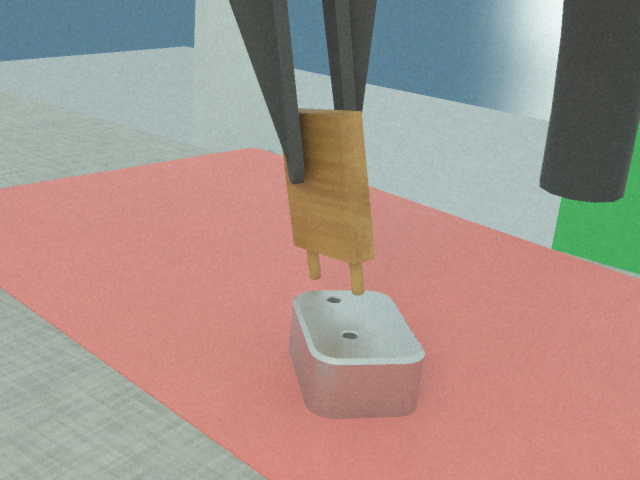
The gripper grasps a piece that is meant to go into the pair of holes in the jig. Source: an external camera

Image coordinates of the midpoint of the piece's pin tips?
(336, 285)

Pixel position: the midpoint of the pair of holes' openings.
(341, 316)

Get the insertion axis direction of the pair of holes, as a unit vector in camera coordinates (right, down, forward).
[-0.08, 0.93, 0.35]

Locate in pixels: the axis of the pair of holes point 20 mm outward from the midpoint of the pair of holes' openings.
(346, 269)

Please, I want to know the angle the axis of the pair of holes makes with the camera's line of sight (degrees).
64°

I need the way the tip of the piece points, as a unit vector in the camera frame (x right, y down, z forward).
[0.11, 0.96, 0.26]

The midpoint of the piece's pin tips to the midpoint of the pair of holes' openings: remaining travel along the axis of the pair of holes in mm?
4.9 mm

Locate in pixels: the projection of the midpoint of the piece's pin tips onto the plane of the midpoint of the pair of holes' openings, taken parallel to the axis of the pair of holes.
(335, 296)

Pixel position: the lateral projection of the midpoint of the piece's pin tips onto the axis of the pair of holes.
(342, 304)

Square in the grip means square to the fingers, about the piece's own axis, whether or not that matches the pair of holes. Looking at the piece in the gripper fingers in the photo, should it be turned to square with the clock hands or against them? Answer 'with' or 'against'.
with

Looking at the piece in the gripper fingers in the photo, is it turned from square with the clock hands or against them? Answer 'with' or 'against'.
against

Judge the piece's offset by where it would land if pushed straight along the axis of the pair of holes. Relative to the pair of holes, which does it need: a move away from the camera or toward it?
toward

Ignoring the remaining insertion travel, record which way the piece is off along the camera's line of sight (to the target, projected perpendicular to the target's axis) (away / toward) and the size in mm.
Away, 17.6 mm

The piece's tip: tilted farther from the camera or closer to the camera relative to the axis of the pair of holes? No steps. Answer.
Closer

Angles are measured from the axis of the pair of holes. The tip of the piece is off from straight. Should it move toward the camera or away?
away

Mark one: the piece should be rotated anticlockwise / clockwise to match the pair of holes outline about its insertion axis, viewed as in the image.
clockwise

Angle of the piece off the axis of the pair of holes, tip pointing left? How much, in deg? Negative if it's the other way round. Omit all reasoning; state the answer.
-11

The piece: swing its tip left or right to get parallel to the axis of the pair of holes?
Left

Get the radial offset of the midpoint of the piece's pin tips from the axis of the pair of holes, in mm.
17.9 mm
